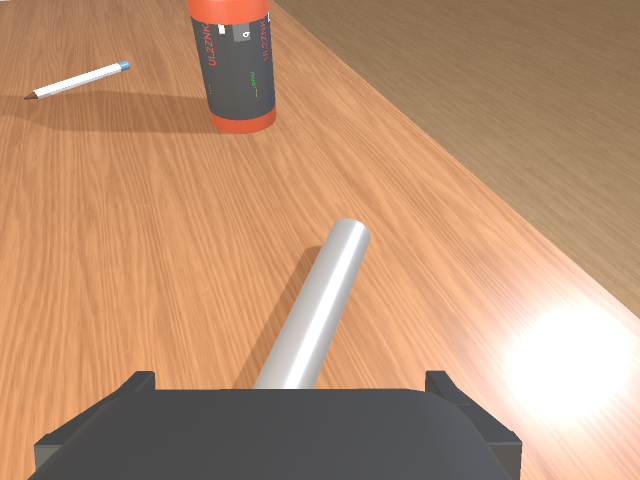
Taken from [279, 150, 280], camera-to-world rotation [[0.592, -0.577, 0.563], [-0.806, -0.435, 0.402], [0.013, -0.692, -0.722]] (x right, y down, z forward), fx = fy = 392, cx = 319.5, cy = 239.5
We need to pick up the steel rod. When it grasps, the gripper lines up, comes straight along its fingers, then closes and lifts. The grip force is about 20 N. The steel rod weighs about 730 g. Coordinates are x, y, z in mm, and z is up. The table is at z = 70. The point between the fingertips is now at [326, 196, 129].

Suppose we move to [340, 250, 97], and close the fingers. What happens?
It slips out of the fingers as they lift.
